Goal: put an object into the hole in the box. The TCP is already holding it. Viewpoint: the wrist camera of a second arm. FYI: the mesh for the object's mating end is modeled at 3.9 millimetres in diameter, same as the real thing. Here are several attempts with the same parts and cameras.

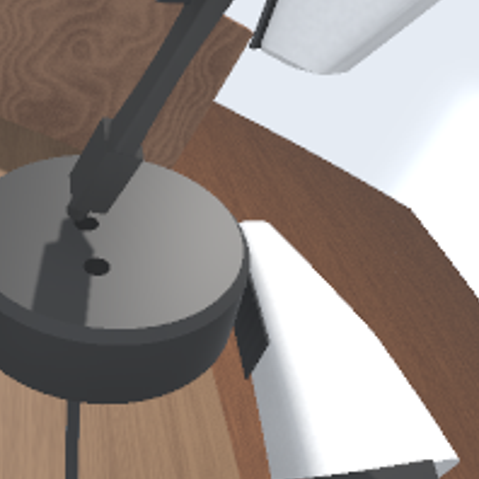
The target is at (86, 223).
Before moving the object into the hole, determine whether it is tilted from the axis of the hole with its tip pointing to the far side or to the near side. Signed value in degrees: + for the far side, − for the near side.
17
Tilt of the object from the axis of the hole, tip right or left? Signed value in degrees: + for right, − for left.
-18

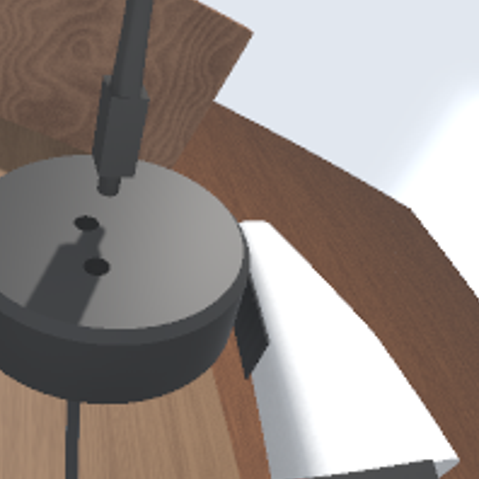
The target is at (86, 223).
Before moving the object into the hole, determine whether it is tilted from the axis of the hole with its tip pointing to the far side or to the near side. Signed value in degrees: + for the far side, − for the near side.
3
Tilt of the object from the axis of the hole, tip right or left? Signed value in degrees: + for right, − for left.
-4

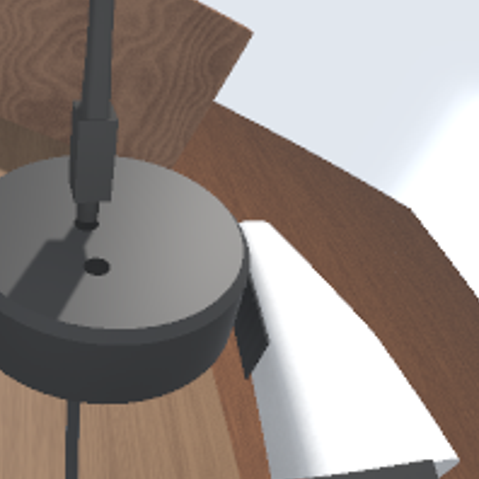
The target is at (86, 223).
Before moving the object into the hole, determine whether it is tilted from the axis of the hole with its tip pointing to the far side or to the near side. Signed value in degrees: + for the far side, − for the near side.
0
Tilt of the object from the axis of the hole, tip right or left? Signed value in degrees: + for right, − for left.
0

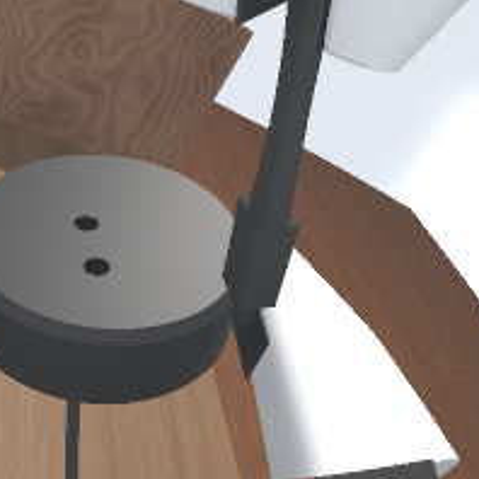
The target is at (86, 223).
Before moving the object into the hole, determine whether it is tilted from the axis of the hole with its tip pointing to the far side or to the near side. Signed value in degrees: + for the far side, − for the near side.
3
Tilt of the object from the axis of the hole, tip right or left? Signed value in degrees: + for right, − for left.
2
